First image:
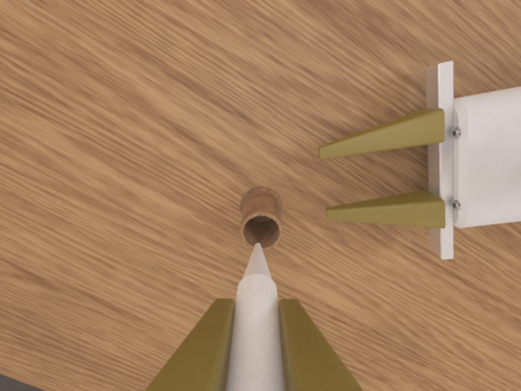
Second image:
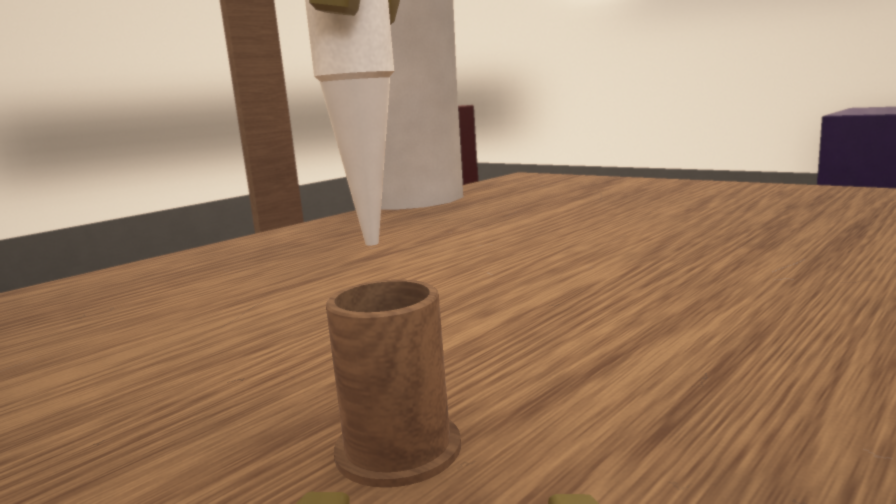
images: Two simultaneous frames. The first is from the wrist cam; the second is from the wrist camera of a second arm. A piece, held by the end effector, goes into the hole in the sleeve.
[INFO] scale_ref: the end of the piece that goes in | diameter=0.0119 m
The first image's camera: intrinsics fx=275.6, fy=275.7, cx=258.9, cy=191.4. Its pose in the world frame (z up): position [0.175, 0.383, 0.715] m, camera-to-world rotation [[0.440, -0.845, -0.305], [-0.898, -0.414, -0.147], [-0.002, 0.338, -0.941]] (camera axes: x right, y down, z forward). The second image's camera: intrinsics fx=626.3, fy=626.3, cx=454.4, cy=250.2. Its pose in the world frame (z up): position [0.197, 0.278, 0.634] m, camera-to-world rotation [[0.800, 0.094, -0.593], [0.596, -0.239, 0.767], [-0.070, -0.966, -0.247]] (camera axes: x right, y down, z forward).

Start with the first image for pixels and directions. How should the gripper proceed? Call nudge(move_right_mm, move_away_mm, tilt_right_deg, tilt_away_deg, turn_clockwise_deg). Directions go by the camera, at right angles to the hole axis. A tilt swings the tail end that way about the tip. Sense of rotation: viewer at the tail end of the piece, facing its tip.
nudge(1.6, -1.5, 0, 0, 0)
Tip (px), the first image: (257, 245)
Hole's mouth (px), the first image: (261, 232)
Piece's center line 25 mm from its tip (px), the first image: (257, 281)
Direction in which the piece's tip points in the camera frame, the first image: [0.00, -0.34, 0.94]
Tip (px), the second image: (372, 243)
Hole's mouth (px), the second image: (382, 295)
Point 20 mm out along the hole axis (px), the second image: (371, 187)
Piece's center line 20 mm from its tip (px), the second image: (360, 132)
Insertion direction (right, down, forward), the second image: [0.07, 0.97, 0.25]
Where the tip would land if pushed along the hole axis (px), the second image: (377, 292)
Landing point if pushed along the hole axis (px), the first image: (258, 235)
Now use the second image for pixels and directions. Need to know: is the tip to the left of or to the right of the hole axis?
Left
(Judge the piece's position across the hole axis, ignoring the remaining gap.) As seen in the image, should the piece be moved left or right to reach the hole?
Right
